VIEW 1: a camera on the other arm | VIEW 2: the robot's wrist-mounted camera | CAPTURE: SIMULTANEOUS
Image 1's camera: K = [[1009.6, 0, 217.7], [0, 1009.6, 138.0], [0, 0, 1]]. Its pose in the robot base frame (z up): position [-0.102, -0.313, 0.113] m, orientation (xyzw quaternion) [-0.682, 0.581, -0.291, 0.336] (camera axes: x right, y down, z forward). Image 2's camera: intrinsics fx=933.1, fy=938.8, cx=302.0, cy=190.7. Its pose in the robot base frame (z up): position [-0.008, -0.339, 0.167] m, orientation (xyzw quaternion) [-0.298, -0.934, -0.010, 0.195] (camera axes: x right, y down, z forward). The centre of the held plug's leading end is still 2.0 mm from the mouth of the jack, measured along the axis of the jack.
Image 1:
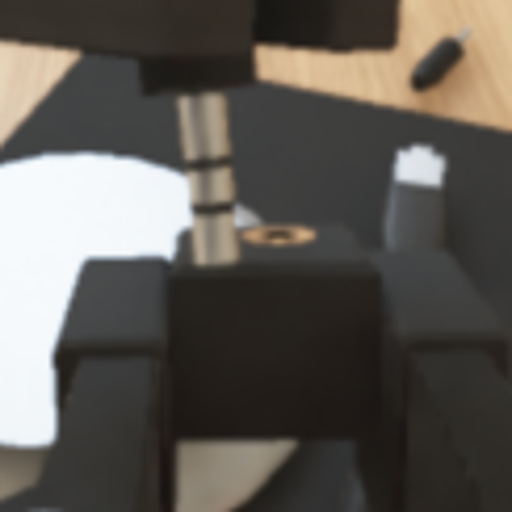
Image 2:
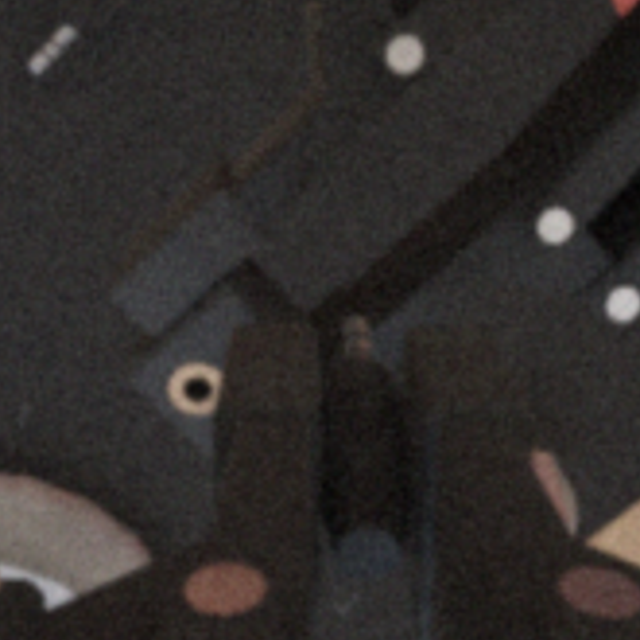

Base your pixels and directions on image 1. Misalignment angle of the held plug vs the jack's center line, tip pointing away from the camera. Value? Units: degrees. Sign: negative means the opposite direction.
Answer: -5
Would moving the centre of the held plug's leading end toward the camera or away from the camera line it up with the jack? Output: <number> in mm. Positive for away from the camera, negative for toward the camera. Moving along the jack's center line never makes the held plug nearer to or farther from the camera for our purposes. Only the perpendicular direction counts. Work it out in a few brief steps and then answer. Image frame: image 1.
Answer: Image 1: tip at (218, 267), jack at (278, 235)
Image 2: tip at (355, 325), jack at (197, 389)
Let g be the gap along the axis, d the offset away from image 1's camera, and s the offset to the right in image 1
s ≈ -5.3 mm
In image 1 it looks -2.5 mm out along the axis: 0.98 g + 0.19 d + 0.01 s = -2.5
In image 2 it looks -12.1 mm out along the axis: 0.49 g + 0.7 d - 0.52 s = -12.1
Solving: g = 1.9 mm, d = -22.5 mm
Answer: 22.5
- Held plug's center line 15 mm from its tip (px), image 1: (198, 76)
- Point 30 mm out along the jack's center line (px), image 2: (162, 533)
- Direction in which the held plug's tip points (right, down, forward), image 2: [0.02, -0.41, 0.91]
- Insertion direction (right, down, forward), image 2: [0.01, -0.29, 0.96]
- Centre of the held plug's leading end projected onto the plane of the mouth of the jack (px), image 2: (354, 319)
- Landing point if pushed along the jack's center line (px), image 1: (218, 292)
